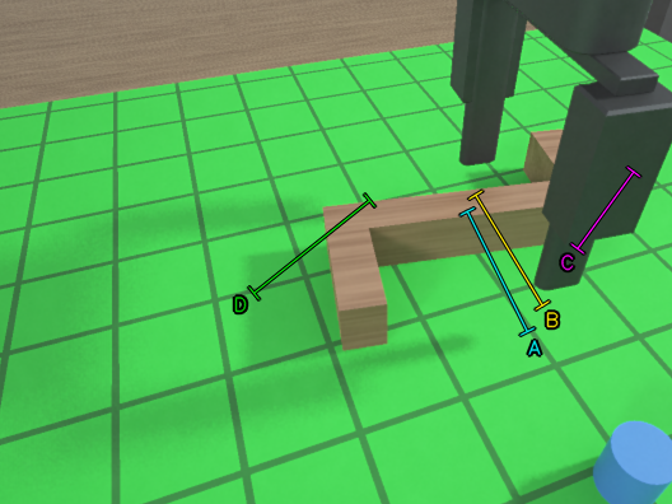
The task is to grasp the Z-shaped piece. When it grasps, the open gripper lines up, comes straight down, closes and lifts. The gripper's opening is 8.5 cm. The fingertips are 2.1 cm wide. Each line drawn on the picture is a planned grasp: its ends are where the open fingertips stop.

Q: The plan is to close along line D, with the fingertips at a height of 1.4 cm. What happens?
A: It slips out as the fingers close.
